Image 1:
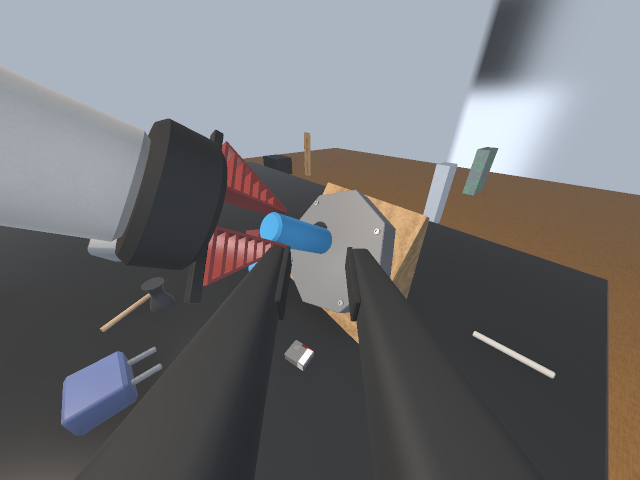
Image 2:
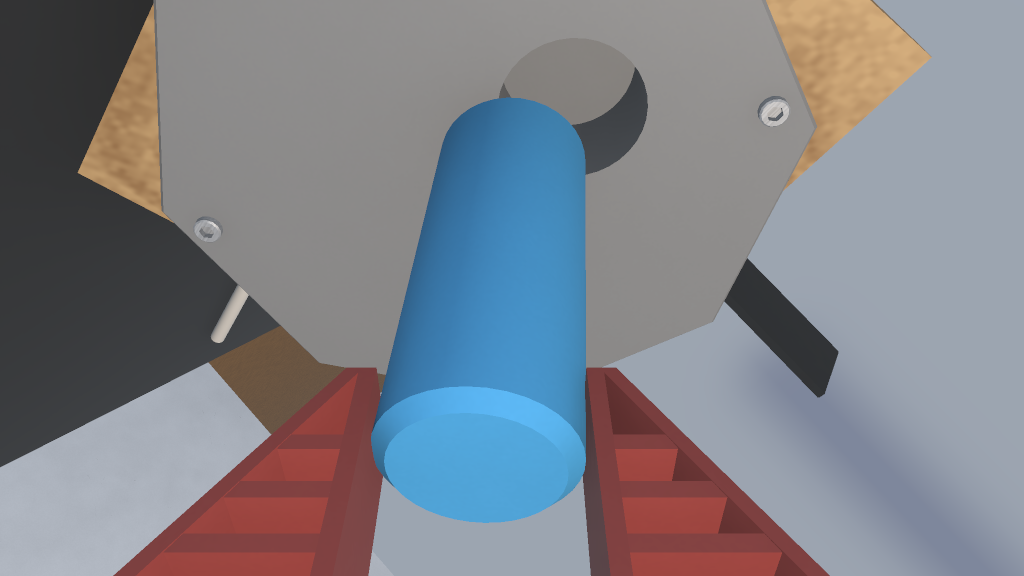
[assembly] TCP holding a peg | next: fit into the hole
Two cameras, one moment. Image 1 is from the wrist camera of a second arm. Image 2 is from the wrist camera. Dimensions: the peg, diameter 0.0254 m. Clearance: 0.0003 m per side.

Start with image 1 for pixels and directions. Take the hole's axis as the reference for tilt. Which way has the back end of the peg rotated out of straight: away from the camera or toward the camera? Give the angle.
Toward the camera, 4°
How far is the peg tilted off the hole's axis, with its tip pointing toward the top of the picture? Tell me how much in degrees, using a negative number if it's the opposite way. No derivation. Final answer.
1
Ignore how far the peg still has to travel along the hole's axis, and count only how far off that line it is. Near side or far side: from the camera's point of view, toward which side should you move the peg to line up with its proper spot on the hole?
Far side
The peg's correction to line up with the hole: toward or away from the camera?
Away
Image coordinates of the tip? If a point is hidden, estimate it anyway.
x=322, y=241
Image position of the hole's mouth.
x=318, y=233
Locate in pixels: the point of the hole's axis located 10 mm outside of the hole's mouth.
x=311, y=231
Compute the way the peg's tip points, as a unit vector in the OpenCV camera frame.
[0.62, 0.16, 0.77]
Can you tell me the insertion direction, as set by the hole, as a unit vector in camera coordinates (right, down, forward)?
[0.67, 0.19, 0.72]
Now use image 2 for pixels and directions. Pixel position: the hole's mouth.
x=572, y=111
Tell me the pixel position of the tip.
x=513, y=156
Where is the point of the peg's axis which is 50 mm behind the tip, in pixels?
x=488, y=364
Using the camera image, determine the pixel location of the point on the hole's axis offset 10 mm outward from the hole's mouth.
x=575, y=138
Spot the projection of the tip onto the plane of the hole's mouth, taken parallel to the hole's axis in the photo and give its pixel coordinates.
x=513, y=150
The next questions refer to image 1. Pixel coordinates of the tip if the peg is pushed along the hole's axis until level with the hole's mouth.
x=324, y=241
